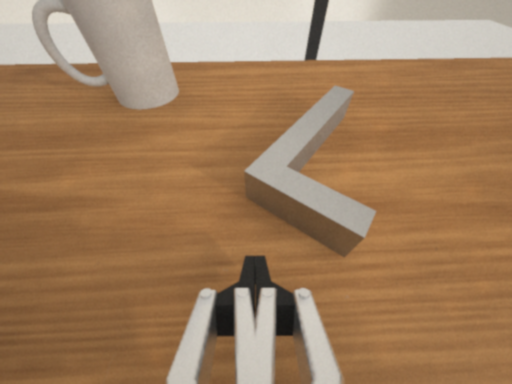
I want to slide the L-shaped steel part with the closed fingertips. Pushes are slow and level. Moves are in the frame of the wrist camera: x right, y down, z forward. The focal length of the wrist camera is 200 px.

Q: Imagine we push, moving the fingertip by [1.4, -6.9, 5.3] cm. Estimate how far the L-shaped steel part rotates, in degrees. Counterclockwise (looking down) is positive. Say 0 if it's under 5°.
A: -12
